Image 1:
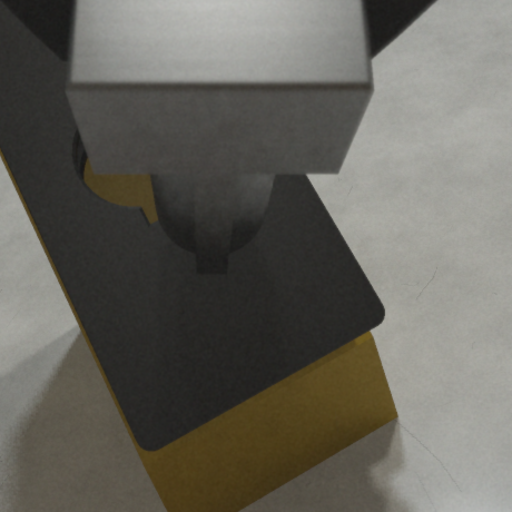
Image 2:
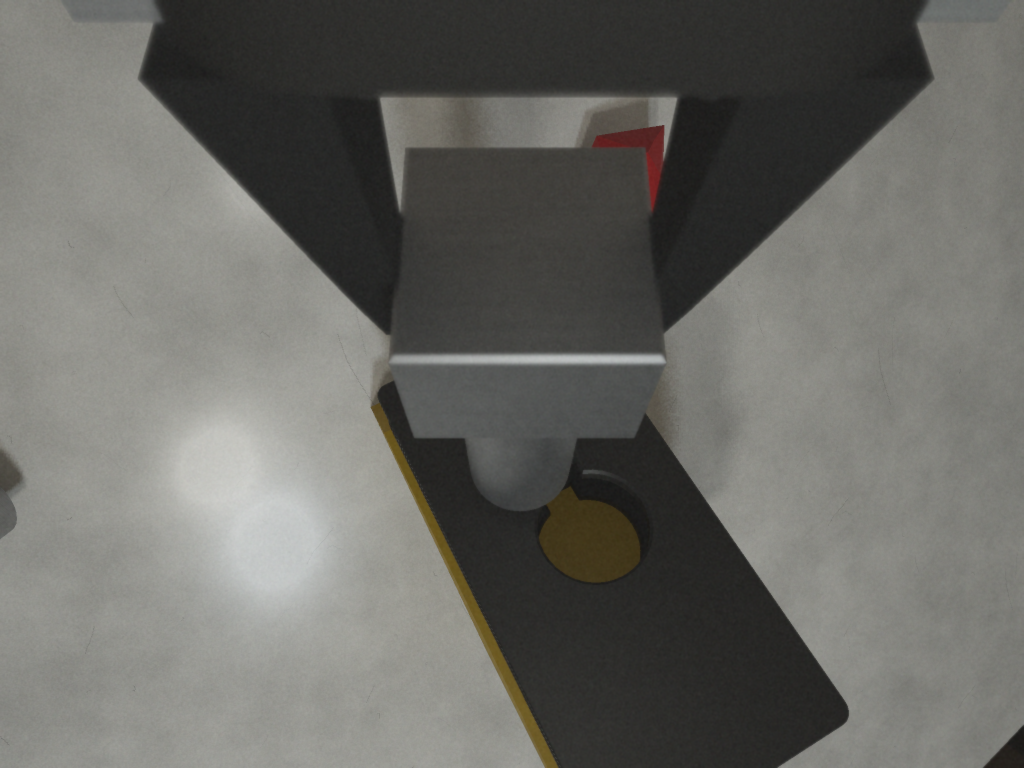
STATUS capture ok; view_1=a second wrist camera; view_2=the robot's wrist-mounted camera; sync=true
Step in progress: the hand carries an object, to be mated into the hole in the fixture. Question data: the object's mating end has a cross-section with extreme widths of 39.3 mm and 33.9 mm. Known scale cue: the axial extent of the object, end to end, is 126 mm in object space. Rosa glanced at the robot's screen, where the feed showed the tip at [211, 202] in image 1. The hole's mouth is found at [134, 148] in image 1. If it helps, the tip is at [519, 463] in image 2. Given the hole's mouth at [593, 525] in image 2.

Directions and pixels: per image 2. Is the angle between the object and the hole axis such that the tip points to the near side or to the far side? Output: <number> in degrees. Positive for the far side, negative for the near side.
4
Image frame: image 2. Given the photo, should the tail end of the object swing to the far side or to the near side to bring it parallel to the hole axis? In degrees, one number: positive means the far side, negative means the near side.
4
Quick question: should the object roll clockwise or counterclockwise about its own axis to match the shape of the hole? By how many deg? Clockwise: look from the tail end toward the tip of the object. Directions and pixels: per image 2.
28 deg counterclockwise
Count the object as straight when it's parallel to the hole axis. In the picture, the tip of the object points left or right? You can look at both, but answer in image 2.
left
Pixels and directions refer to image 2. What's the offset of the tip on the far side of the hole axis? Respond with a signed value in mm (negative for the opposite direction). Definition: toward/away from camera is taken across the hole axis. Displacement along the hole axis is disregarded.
18
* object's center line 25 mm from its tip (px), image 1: [212, 173]
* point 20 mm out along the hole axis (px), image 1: [131, 127]
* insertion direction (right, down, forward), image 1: [-0.03, 0.35, 0.93]
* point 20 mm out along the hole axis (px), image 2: [597, 505]
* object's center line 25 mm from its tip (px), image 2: [520, 437]
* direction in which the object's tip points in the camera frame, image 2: [0.00, 0.42, 0.91]
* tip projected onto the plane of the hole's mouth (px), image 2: [520, 471]
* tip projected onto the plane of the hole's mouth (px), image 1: [210, 208]
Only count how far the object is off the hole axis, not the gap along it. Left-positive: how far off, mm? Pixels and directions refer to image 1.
-24 mm
